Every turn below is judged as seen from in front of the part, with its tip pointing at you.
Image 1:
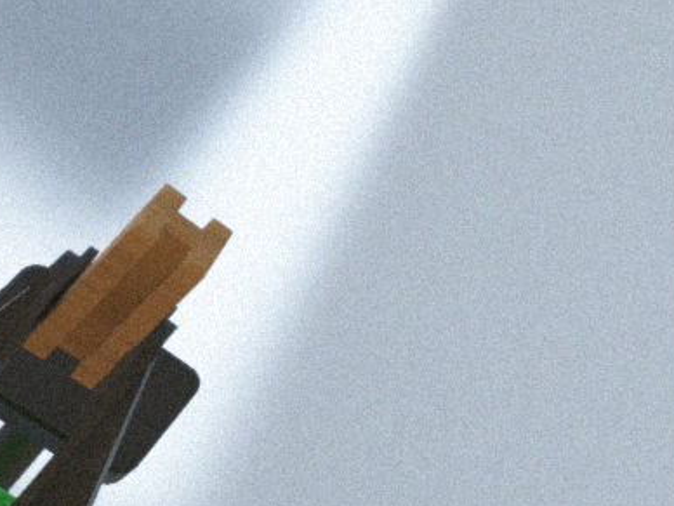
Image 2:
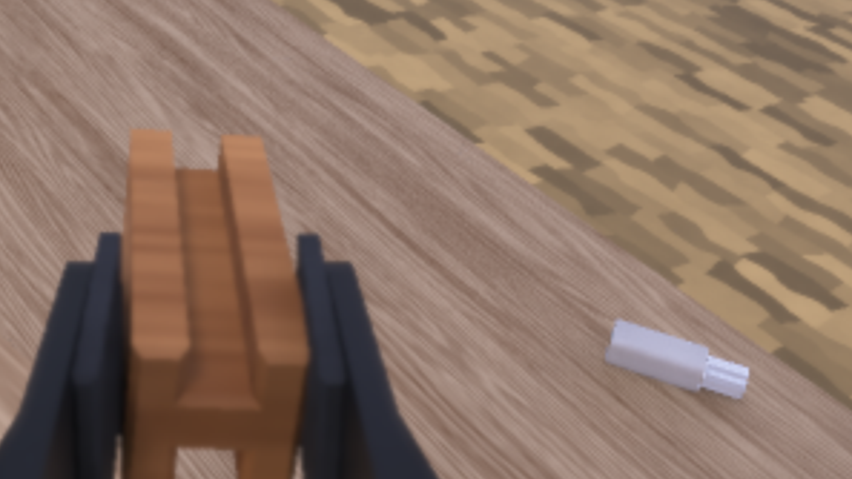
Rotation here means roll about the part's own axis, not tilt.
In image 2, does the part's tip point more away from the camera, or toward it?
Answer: away

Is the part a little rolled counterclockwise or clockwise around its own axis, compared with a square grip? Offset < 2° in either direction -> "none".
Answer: counterclockwise

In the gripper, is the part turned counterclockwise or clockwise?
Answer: counterclockwise
